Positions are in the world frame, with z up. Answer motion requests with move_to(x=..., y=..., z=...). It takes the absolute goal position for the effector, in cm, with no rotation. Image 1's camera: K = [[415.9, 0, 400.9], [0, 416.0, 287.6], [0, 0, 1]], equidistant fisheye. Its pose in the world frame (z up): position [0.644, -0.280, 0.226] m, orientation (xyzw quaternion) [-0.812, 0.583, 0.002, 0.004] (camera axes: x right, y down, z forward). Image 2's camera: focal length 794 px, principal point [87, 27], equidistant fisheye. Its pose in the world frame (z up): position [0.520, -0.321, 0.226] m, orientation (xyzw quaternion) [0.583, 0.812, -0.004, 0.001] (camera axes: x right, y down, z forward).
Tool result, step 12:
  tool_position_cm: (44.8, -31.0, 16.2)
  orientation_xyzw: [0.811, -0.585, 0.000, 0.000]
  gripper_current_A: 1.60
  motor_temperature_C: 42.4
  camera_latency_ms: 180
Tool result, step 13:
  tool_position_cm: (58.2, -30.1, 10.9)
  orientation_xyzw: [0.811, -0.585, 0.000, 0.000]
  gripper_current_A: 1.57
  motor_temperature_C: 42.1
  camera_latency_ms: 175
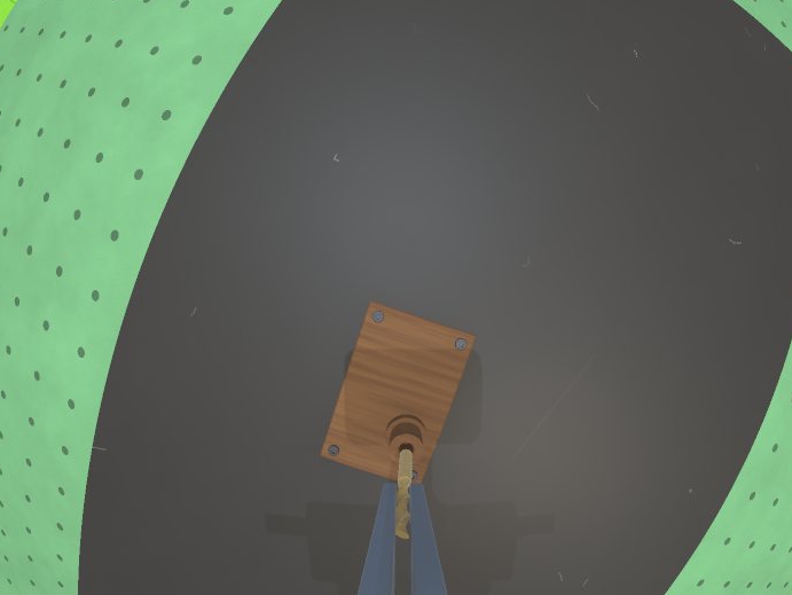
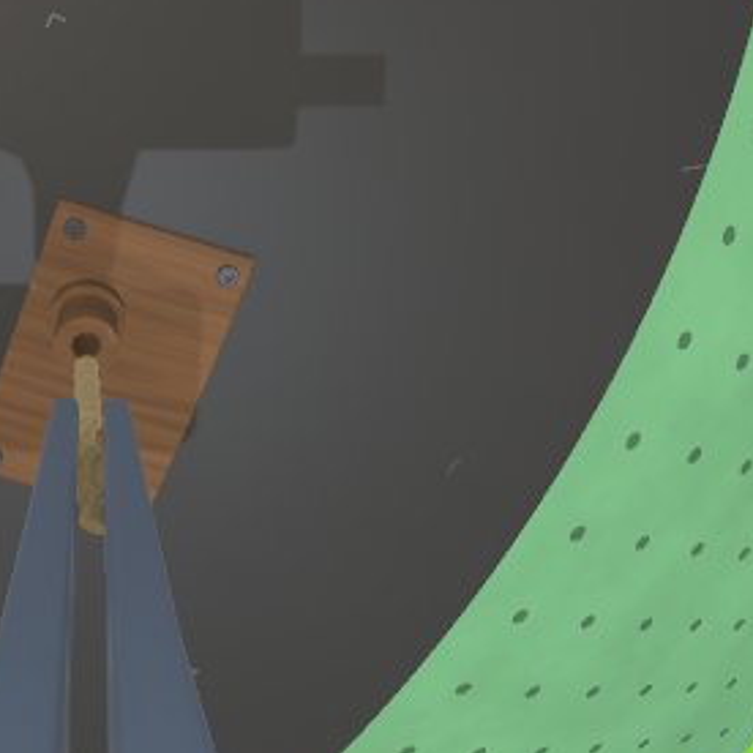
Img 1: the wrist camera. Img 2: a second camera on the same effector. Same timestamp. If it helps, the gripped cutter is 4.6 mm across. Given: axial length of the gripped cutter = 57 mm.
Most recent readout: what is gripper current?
1.57 A
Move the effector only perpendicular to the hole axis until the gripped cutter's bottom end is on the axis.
move_to(x=58.1, y=-30.1, z=10.9)
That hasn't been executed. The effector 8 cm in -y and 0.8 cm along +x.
move_to(x=59.0, y=-38.1, z=10.9)
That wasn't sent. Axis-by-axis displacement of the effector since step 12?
(13.4, 0.9, -5.3)
